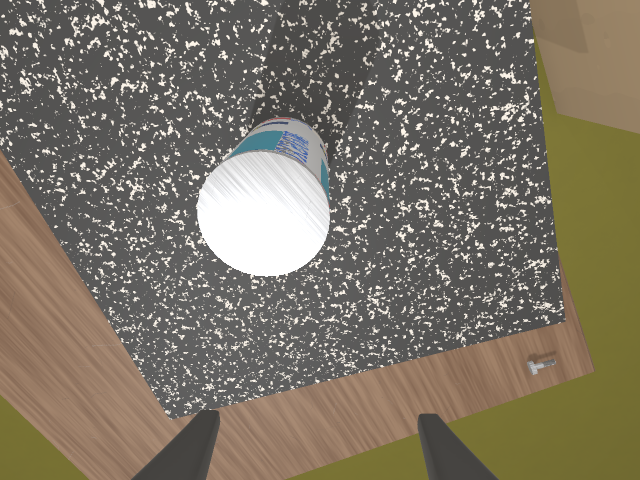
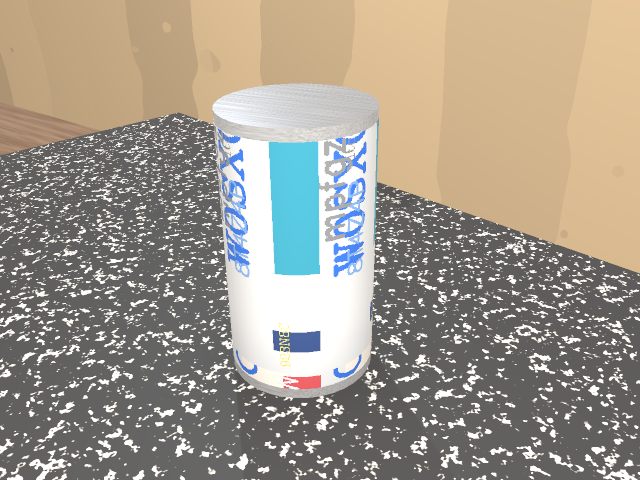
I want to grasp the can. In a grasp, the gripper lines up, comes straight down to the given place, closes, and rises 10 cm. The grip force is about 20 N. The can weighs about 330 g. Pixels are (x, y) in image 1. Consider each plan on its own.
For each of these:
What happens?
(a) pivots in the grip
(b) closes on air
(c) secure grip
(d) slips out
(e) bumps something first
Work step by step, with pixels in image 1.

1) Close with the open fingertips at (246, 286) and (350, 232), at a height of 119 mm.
Way in: clear.
The fingers overlap it by 3 mm from their tips.
They meet a corner or a slope.
That's too steep for friction to hold.
Answer: d

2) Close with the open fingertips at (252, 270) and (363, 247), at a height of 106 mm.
Way in: clear.
The fingers overlap it by 16 mm from their tips.
They meet a corner or a slope.
That's too steep for friction to hold.
Answer: d
